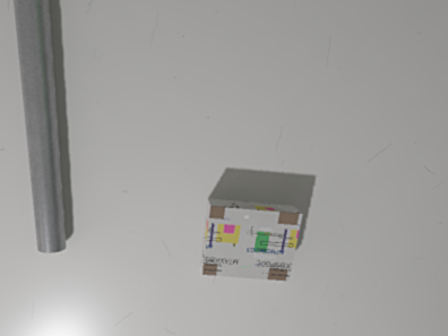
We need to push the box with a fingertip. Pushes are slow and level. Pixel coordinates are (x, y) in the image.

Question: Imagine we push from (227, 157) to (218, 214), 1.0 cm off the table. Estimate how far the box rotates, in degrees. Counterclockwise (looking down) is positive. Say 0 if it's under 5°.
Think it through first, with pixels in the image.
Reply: In the image, it goes mostly down.
The center of mass is at (248, 239).
The push's line passes left of the center of mass.
Pushing down, left of the center of mass, turns it counterclockwise.
Answer: 14
